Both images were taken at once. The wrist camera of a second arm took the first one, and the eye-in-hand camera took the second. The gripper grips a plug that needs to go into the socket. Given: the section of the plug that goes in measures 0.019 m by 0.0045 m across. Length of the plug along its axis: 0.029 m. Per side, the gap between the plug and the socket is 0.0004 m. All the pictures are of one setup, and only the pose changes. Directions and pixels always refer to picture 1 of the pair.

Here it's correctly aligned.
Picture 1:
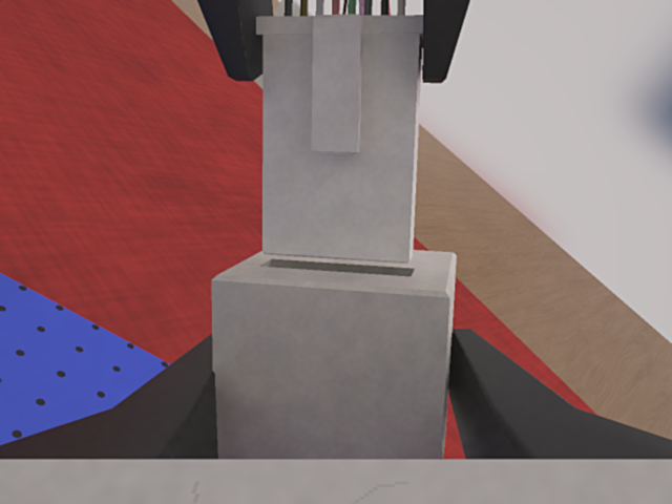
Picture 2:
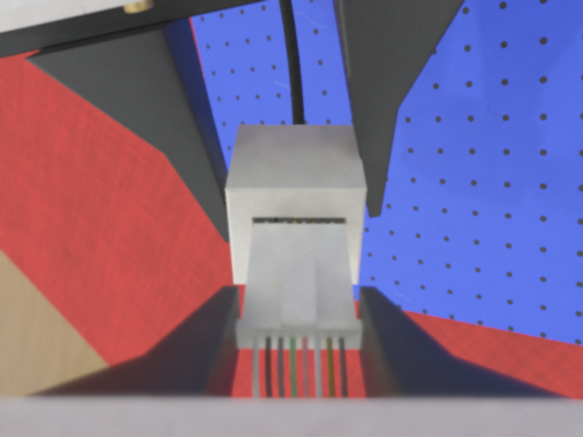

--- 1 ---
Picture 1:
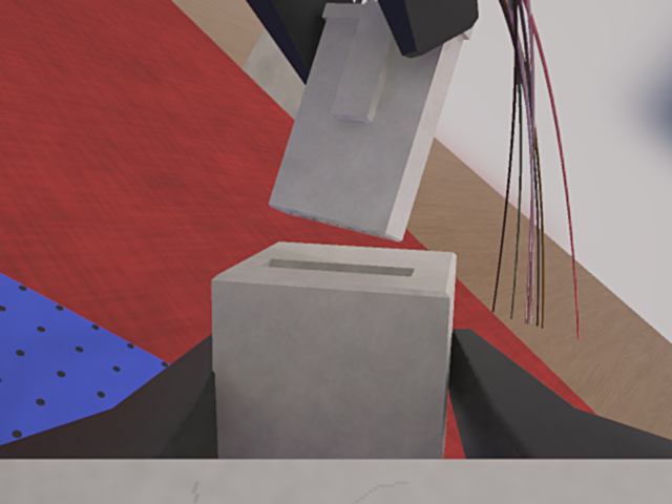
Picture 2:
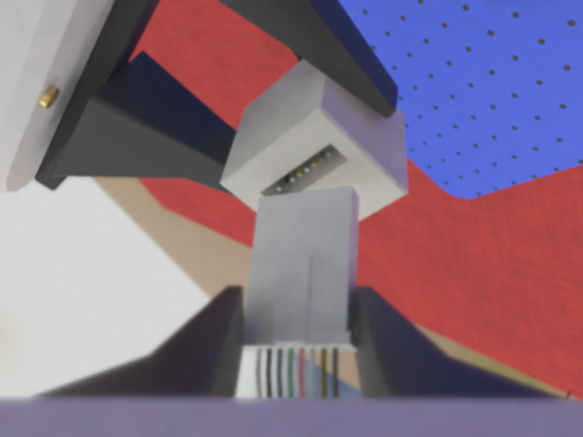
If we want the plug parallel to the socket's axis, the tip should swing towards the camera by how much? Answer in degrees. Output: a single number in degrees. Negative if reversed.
-13
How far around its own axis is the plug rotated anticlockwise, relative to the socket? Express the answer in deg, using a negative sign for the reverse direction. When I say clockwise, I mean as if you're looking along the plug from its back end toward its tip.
-23
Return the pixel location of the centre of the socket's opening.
[337, 267]
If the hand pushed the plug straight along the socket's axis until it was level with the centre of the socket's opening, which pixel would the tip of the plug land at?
[331, 264]
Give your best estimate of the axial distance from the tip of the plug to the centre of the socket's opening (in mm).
5.5

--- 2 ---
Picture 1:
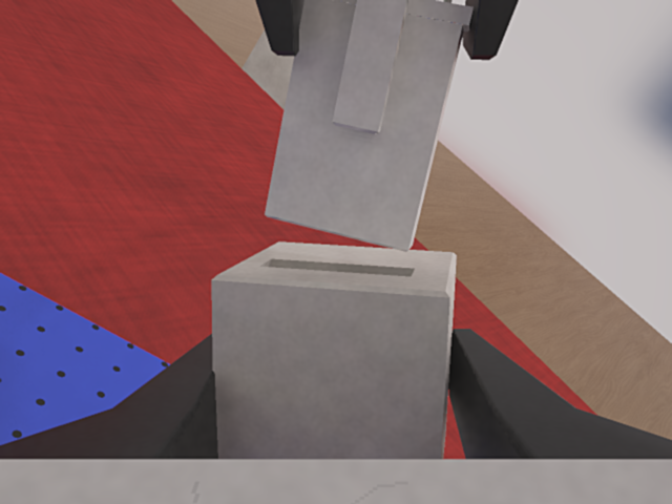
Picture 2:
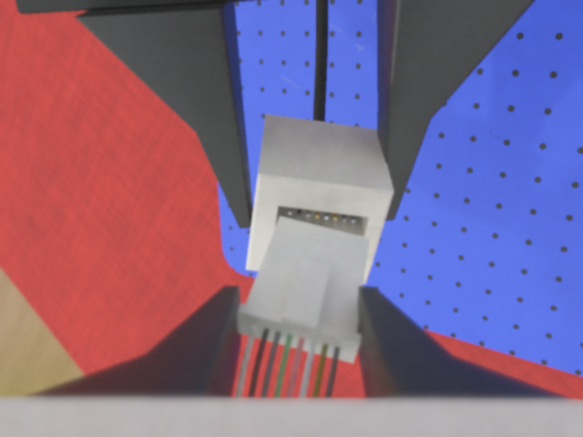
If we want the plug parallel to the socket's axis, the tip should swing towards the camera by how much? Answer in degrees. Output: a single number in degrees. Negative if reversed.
2
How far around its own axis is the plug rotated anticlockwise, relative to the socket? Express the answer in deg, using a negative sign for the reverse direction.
-1
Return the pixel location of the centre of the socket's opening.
[337, 267]
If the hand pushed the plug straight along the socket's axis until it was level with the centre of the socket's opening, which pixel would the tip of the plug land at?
[337, 267]
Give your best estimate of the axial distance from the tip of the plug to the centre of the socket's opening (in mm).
4.7

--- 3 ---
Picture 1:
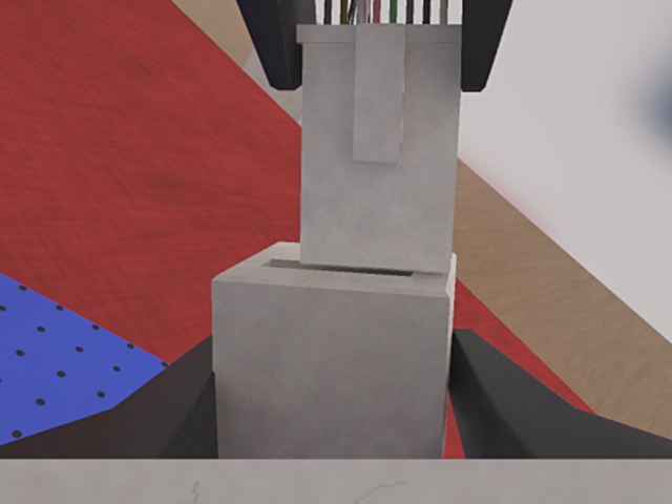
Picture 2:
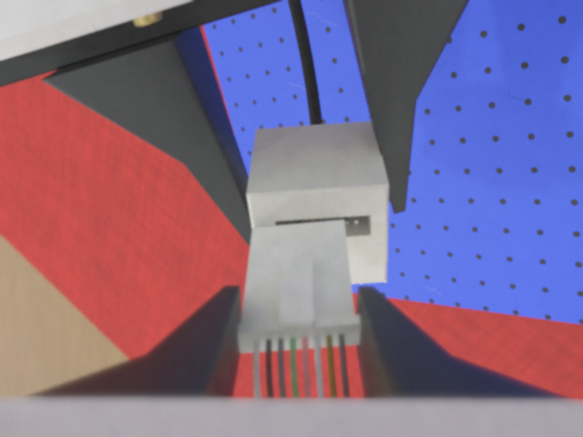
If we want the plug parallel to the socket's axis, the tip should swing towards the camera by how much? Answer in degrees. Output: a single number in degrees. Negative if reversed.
0
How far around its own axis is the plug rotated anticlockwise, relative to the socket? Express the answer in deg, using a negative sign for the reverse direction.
2
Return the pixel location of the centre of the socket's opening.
[337, 267]
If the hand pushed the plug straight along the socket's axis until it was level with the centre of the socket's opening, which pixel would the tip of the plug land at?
[375, 269]
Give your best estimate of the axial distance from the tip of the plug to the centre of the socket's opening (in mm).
0.5

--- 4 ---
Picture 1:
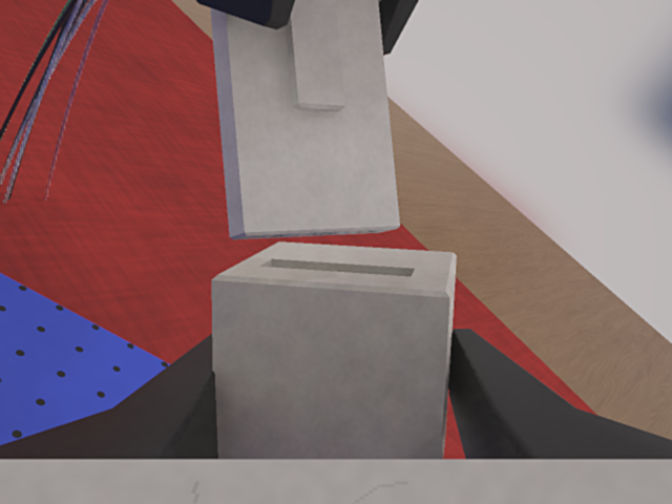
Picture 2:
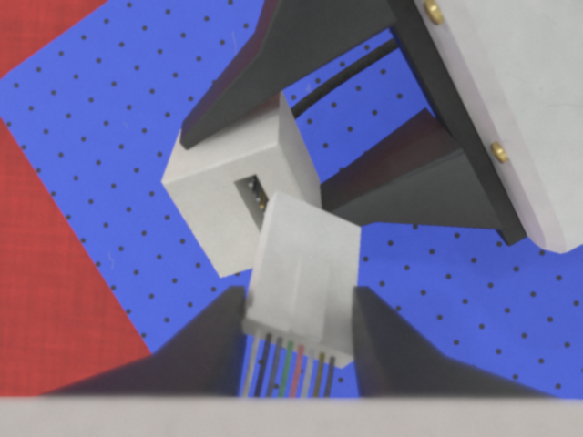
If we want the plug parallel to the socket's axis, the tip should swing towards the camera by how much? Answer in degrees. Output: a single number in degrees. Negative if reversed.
-14
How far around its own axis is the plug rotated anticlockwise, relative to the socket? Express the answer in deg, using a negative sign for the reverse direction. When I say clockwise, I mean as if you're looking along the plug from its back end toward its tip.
41
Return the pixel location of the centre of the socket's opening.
[337, 267]
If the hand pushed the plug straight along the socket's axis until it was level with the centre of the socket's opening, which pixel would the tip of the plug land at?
[317, 287]
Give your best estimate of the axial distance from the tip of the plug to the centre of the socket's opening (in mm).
6.1

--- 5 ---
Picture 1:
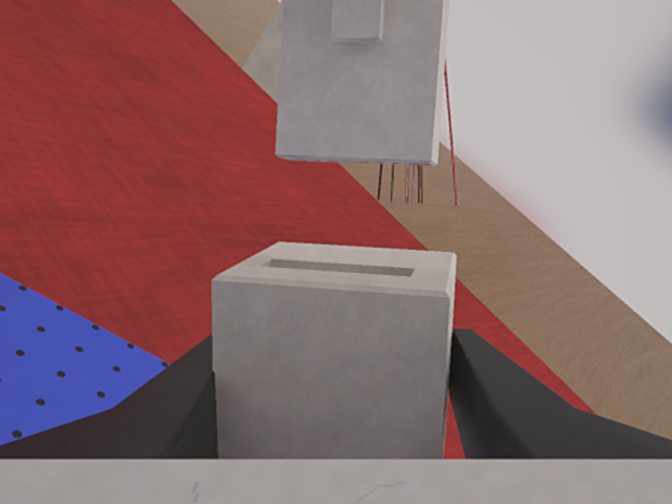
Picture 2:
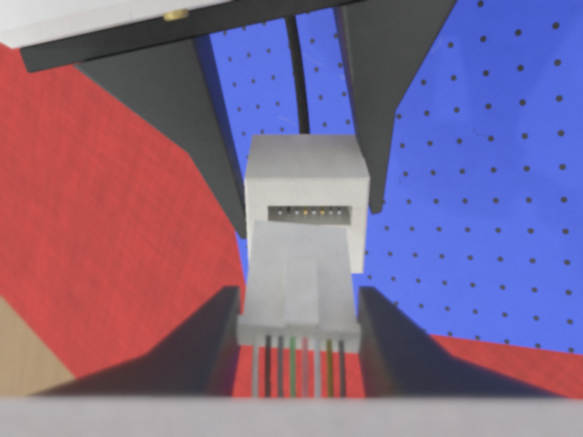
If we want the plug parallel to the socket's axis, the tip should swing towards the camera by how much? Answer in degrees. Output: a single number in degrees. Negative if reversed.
-7
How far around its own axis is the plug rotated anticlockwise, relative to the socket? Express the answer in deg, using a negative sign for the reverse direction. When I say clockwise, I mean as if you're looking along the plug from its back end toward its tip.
-6
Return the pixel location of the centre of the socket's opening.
[337, 267]
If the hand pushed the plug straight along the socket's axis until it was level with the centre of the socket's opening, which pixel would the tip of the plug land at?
[352, 274]
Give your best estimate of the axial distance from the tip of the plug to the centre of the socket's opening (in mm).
13.9
